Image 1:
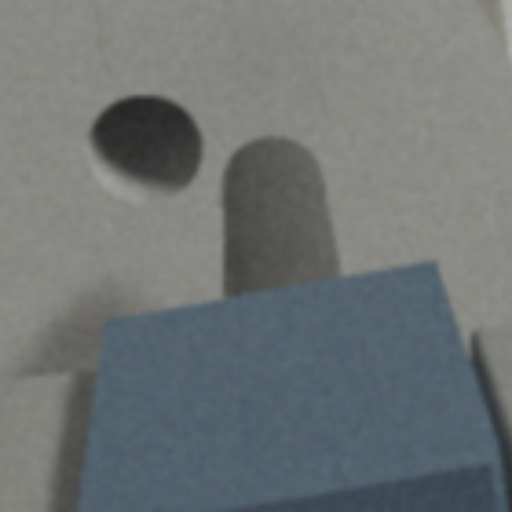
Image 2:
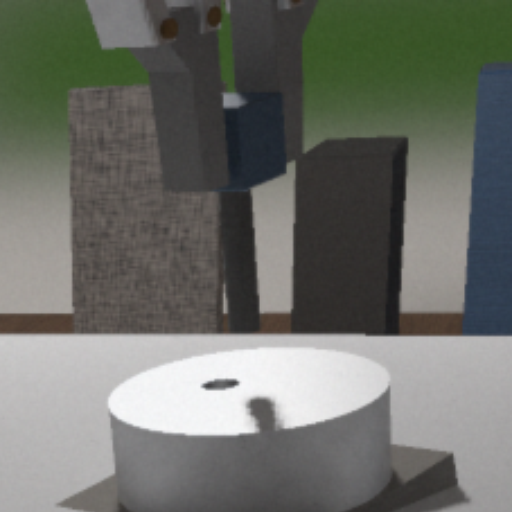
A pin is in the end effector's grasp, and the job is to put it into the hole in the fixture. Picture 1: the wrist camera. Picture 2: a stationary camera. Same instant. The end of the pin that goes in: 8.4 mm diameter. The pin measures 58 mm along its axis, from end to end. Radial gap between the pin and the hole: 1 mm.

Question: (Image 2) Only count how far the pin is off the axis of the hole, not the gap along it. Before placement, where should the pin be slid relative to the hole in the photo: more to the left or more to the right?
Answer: It should be slid more to the left.
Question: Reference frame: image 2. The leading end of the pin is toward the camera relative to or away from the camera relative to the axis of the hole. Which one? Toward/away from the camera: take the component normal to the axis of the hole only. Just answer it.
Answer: Away
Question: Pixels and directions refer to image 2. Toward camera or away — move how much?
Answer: 8.1 mm toward the camera.
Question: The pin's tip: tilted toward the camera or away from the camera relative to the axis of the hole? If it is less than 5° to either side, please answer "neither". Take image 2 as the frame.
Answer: neither
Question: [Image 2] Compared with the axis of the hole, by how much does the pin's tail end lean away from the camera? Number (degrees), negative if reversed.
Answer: -1
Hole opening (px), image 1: (145,149)
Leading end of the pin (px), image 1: (272,184)
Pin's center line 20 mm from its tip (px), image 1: (284,292)
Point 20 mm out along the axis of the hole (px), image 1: (140,240)
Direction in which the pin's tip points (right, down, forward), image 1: [-0.06, -0.37, 0.93]
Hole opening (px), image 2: (220,384)
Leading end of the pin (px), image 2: (244,329)
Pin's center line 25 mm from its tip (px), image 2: (237,234)
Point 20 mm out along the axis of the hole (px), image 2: (215,309)
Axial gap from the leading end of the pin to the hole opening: 11.7 mm
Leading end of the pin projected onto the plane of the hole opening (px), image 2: (247,372)
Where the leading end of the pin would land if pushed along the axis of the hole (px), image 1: (264,135)
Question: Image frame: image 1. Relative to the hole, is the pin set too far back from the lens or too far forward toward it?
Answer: Too far forward toward the lens, 0.7 mm.
